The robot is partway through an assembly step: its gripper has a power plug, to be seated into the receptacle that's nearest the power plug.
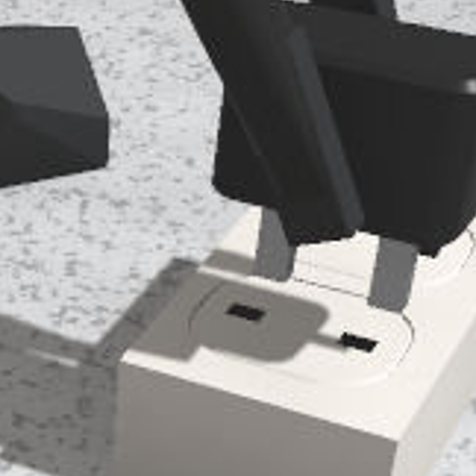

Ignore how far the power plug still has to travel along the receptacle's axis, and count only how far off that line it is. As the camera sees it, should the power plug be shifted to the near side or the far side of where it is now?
the far side

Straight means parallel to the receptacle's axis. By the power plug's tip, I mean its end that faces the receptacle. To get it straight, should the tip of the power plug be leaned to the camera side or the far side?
Lean it 3.9° to the far side.

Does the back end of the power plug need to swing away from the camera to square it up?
No

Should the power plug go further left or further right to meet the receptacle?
left

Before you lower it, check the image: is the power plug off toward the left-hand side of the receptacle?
No

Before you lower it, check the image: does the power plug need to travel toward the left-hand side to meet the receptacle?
Yes
